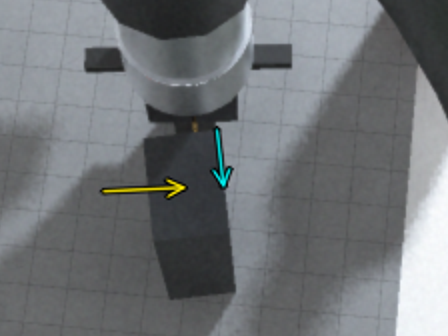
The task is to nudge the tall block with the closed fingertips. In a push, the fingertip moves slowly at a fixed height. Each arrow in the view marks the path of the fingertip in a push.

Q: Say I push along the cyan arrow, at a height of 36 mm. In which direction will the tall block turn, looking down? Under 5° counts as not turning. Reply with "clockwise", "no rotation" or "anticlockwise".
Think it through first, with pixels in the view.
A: The push goes from (217, 129) to (223, 185).
In the view, it goes mostly down.
The center of mass is at (192, 220). Projected to the push's height, it's at (193, 227).
The push's line passes right of the center of mass.
Pushing down, right of the center of mass, turns it clockwise.
Answer: clockwise
